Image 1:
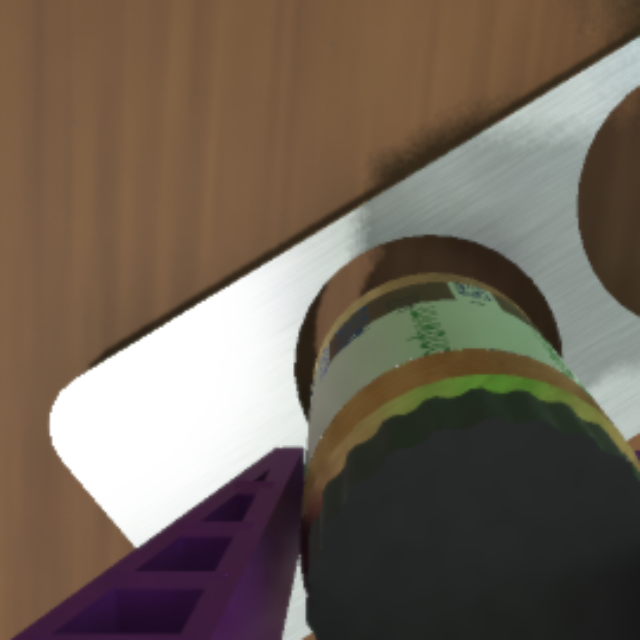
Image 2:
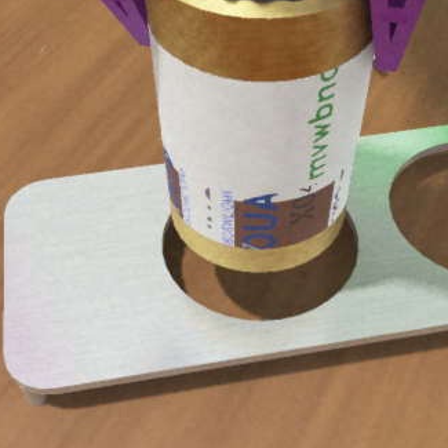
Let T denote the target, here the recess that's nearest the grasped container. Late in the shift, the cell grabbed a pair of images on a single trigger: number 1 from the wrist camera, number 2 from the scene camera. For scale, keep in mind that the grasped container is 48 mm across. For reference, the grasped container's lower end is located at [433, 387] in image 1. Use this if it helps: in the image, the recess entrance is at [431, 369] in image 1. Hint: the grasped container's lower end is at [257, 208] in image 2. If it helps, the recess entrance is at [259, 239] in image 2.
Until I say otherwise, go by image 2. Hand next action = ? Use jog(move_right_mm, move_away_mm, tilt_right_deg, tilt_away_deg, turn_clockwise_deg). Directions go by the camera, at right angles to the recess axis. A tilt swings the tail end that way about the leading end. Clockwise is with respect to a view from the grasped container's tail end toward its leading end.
jog(0.9, 0.0, 0, 0, 0)
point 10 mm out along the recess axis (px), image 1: [436, 382]
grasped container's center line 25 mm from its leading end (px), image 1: [445, 428]
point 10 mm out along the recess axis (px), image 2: [260, 216]
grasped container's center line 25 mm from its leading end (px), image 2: [259, 139]
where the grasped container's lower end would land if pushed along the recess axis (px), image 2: [256, 239]
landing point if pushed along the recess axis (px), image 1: [427, 370]
